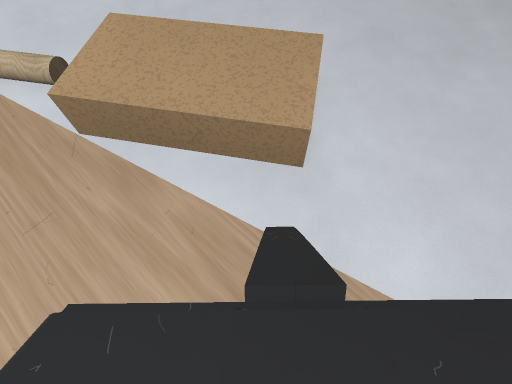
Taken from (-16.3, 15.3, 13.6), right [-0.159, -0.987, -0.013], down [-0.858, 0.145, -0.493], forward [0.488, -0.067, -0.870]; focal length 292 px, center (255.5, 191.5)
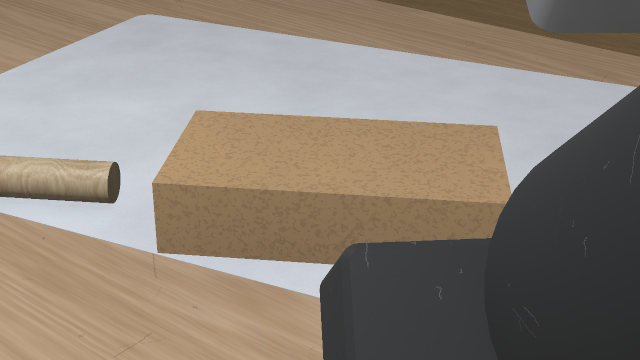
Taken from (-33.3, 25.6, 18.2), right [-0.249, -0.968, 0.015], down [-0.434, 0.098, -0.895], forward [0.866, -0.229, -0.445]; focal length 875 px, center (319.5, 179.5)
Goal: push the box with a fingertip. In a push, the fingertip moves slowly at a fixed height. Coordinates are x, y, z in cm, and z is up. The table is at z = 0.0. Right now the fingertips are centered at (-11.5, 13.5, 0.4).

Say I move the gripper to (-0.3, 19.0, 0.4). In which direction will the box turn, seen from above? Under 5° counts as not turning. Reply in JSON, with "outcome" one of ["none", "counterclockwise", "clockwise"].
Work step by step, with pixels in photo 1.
The push goes from (279, 236) to (163, 88).
In photo 1, it goes mostly up.
The center of mass is at (199, 84). Projected to the push's height, it's at (202, 99).
The push's line passes left of the center of mass.
Pushing up, left of the center of mass, turns it clockwise.
Answer: {"outcome": "clockwise"}
